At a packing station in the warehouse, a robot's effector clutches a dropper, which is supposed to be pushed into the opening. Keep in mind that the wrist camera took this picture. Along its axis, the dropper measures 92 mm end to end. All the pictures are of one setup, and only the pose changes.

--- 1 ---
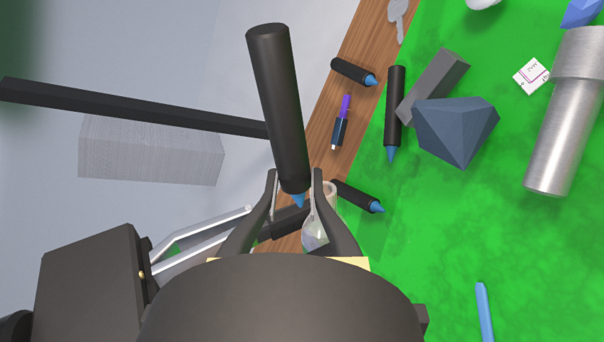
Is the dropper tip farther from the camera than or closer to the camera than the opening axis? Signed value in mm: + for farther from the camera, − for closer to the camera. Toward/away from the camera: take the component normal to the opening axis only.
-24
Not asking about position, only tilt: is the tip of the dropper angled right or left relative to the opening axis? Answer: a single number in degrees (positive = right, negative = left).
+3.4
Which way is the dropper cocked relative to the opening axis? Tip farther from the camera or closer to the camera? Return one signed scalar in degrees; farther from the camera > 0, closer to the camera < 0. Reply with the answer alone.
+0.7

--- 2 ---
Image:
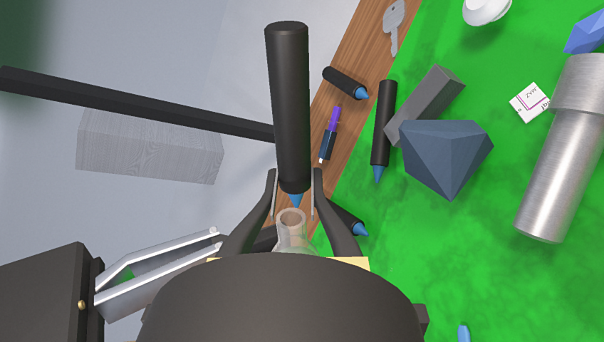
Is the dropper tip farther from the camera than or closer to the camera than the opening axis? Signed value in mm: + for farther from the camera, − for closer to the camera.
0
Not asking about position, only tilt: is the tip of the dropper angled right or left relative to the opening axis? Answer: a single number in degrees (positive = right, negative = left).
-0.3
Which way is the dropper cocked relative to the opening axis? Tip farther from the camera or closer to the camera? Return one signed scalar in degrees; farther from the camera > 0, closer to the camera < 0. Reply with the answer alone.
+0.3

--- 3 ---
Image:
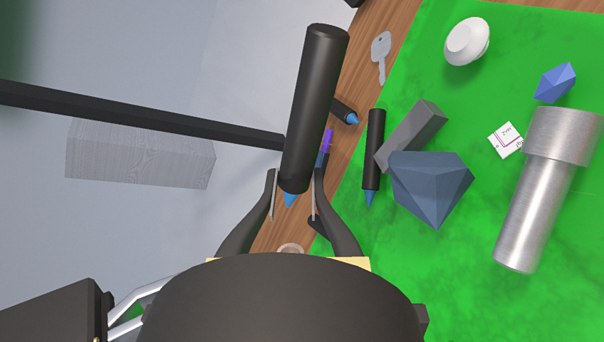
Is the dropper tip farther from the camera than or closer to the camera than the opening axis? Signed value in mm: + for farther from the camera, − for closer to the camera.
+3
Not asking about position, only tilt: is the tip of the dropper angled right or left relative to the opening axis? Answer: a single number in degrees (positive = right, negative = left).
-13.3
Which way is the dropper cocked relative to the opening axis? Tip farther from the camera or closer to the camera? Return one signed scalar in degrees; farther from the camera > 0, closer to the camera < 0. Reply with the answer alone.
+1.8

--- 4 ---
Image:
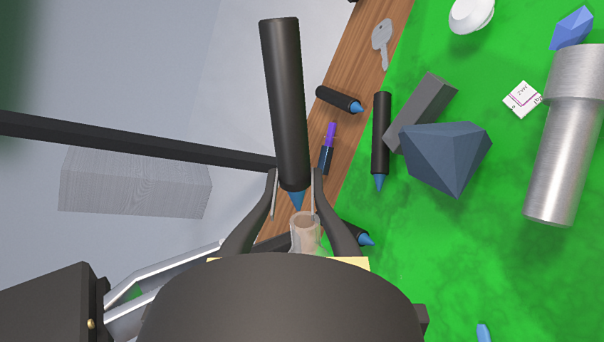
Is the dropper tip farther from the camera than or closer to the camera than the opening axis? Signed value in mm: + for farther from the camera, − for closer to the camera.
-3
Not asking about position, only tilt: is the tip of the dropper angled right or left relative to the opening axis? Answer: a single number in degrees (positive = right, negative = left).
+1.0
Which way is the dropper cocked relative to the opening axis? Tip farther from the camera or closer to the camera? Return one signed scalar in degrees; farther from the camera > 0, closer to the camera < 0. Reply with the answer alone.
-5.7
